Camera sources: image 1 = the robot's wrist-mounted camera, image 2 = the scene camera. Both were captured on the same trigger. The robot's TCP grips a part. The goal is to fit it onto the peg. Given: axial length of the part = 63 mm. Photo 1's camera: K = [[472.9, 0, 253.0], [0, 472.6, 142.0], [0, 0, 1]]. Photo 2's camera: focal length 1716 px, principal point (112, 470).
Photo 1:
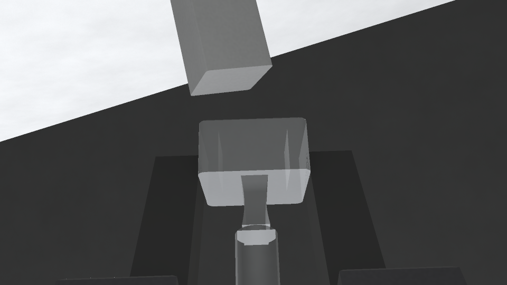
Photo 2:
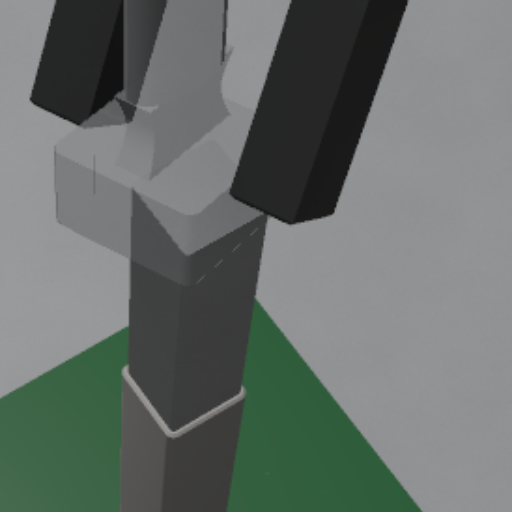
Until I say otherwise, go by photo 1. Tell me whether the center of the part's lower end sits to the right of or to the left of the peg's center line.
Right
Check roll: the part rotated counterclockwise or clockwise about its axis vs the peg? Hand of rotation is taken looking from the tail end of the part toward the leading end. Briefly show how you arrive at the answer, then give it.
Across its leading end, its midline runs from (203, 142) to (302, 139)
Matched to the peg, that would run from (205, 135) to (298, 146)
So it's rolled about 19° counterclockwise
Answer: Counterclockwise
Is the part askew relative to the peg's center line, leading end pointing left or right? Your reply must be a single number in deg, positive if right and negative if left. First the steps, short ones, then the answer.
Leading end at (253, 141)
30 mm back along its center line: (256, 252)
If it were straight, that would be at (279, 252)
The difference has a component of 21.6 px left
At about 3.99 px/mm, that's 21.6 / 3.99 = 5.4 mm
Its tail end leans asin(5.4 / 30) = 10° that way, so its leading end points right
Answer: +10
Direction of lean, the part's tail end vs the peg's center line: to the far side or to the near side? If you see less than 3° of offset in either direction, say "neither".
Near side
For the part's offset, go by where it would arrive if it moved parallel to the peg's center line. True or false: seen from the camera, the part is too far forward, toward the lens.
False
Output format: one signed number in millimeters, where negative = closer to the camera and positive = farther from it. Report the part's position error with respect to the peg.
12.8
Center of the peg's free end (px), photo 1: (230, 81)
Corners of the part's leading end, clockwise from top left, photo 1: (198, 119), (306, 116), (298, 158), (208, 161)
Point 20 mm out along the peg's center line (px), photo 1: (248, 158)
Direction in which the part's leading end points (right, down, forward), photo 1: [-0.03, -0.91, 0.42]
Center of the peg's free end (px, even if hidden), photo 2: (200, 196)
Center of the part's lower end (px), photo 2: (171, 211)
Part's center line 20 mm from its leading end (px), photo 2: (174, 104)
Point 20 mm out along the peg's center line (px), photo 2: (206, 124)
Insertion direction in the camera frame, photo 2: [0.00, 0.41, 0.91]
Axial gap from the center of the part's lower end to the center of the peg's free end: 13.7 mm
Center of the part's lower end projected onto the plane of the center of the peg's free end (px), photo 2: (168, 257)
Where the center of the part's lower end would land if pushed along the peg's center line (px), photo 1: (241, 93)
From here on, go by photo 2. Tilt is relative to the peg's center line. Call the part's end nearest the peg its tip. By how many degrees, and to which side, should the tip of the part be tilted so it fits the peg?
2° to the left
